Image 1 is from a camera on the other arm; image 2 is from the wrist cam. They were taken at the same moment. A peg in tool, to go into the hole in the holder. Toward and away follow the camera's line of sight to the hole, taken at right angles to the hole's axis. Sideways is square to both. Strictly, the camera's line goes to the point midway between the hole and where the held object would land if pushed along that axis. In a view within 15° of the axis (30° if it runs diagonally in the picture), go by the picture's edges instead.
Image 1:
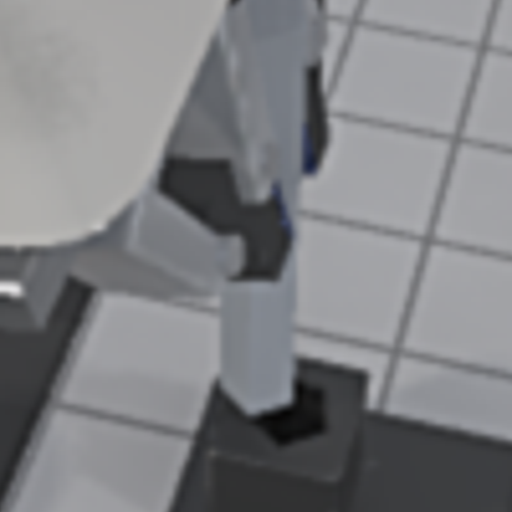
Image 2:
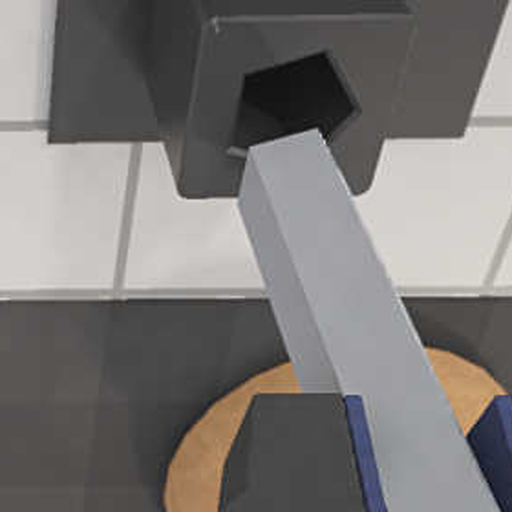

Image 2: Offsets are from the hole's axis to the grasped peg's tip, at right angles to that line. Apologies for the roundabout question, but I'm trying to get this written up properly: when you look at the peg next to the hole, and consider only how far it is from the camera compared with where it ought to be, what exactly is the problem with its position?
It's too far from the camera
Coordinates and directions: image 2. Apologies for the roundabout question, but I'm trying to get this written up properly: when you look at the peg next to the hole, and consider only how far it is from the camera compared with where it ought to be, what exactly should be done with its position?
Move it closer to the camera
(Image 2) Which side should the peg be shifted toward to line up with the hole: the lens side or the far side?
the lens side
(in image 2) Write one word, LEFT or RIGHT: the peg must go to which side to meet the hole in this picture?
RIGHT
